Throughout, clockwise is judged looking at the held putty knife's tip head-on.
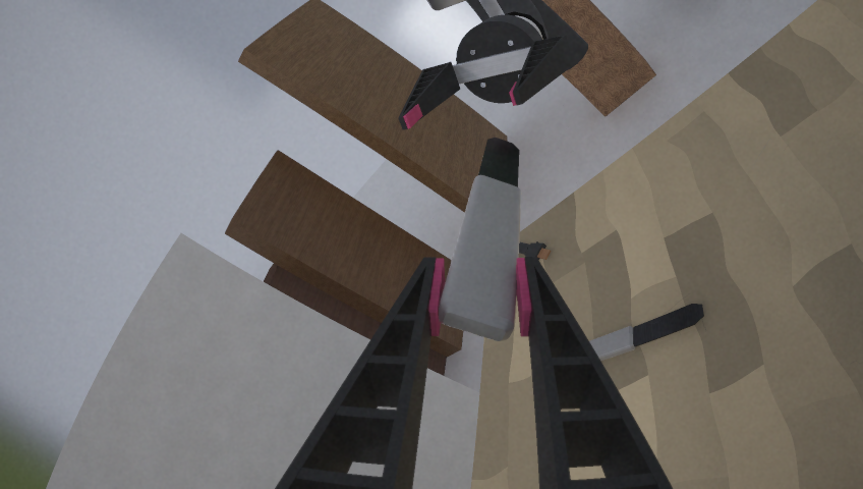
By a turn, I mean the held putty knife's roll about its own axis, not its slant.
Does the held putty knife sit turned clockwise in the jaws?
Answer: no

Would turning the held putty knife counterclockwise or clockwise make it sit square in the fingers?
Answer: clockwise
